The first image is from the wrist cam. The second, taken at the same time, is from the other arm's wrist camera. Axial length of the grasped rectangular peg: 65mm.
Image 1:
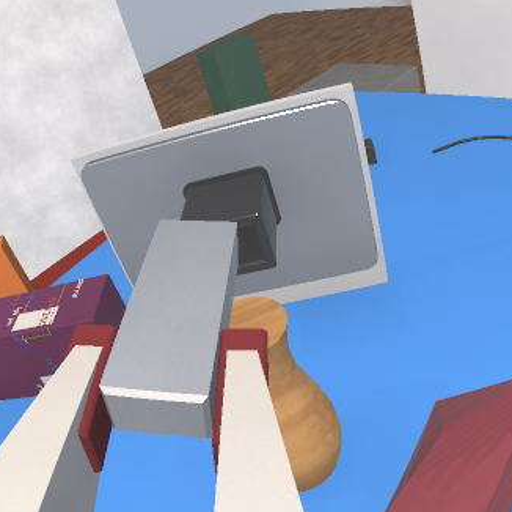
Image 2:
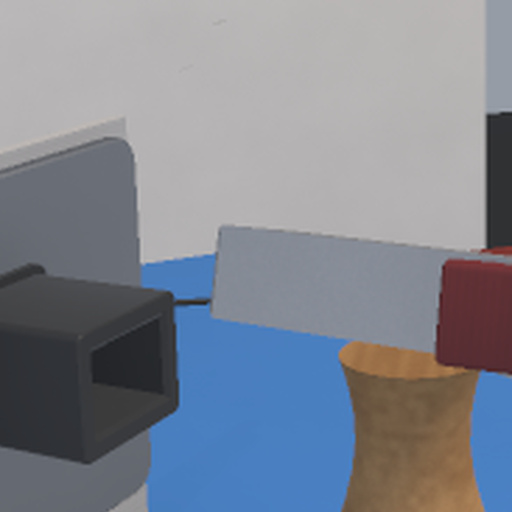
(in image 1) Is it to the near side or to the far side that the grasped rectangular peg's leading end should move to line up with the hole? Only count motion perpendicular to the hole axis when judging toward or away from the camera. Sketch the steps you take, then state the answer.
Image 1: tip at (200, 239), hole at (226, 250)
Image 2: tip at (246, 271), hole at (132, 375)
Let g be the gap along the axis, d the offset away from image 1's camera, and s the offset to the right in image 1
s ≈ -9.2 mm
In image 1 it looks -2.3 mm out along the axis: 0.58 g + 0.81 d + 0.03 s = -2.3
In image 2 it looks 16.3 mm out along the axis: 0.85 g - 0.02 d + 0.53 s = 16.3
Solving: g = 24.4 mm, d = -20.0 mm
Answer: far side
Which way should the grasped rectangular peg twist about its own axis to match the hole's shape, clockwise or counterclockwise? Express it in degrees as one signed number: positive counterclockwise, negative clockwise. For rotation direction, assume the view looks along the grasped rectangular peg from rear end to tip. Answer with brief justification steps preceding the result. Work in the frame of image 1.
Across its tip, its midline runs from (167, 238) to (234, 241)
Matched to the hole, that would run from (169, 245) to (232, 233)
So it's rolled about 15° clockwise
Answer: 15
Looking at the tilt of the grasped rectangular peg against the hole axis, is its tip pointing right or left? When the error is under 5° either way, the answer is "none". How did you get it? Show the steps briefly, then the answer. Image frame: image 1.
Tip at (200, 239)
50 mm back along its center line: (168, 365)
If it were straight, that would be at (176, 363)
The difference has a component of 7.9 px left
At about 4.36 px/mm, that's 7.9 / 4.36 = 1.8 mm
Its rear end leans asin(1.8 / 50) = 2° that way, so its tip points right
Answer: none
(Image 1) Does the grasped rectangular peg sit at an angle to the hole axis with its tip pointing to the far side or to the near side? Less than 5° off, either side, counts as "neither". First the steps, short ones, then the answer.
Tip at (200, 239)
50 mm back along its center line: (168, 365)
If it were straight, that would be at (176, 363)
The difference has a component of 3.5 px to the far side
At about 2.86 px/mm, that's 3.5 / 2.86 = 1.2 mm
Its rear end leans asin(1.2 / 50) = 1° that way, so its tip points to the near side
Answer: neither
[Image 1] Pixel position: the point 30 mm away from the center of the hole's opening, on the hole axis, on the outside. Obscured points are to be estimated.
(220, 305)
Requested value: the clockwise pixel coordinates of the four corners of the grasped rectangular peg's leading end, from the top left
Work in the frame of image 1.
(165, 220), (233, 223), (234, 258), (169, 255)
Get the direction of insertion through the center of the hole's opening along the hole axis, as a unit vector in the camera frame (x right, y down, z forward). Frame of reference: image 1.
[0.02, -0.54, 0.84]
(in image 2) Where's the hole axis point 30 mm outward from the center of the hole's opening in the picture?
(278, 399)
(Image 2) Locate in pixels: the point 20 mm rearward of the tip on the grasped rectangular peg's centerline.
(351, 286)
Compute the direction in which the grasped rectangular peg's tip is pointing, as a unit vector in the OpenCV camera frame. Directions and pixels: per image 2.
[-0.82, -0.10, 0.57]
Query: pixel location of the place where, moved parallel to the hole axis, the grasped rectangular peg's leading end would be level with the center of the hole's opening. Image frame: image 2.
(126, 258)
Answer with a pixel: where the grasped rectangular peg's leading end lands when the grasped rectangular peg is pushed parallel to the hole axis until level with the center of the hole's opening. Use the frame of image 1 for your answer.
(208, 199)
